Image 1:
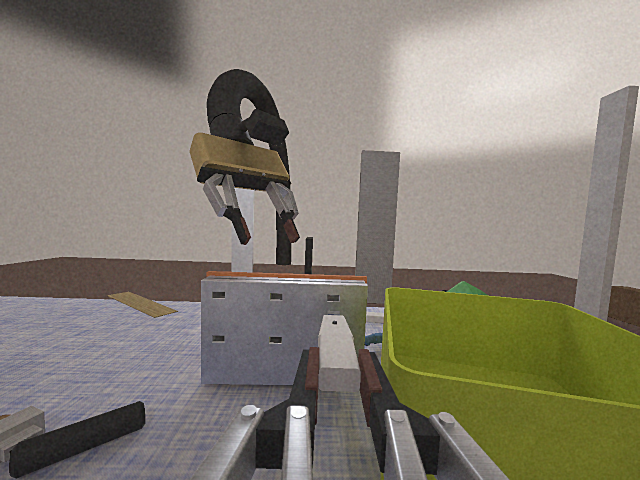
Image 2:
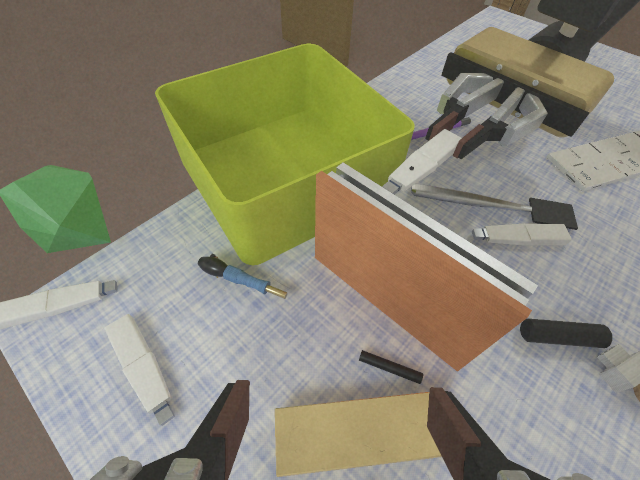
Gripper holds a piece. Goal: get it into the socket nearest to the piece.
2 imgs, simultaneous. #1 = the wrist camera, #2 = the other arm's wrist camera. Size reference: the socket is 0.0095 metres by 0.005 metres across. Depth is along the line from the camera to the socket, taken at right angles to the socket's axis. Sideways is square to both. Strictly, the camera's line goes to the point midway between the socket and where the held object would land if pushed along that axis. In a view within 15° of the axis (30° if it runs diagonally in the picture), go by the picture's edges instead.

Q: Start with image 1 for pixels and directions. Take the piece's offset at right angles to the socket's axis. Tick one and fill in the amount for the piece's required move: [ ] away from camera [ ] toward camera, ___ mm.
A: Toward camera, 6.9 mm

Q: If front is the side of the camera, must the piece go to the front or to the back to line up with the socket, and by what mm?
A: To the front, 6.9 mm.

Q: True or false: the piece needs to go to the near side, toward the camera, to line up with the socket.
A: True

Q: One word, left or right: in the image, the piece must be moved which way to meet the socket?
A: right

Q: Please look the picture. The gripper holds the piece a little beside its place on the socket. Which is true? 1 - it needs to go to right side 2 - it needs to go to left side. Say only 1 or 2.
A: 1

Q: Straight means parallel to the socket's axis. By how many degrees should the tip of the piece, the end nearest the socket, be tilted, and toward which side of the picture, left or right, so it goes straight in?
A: 2° to the left

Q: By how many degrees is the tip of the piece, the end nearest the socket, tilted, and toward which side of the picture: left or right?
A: 2° to the right
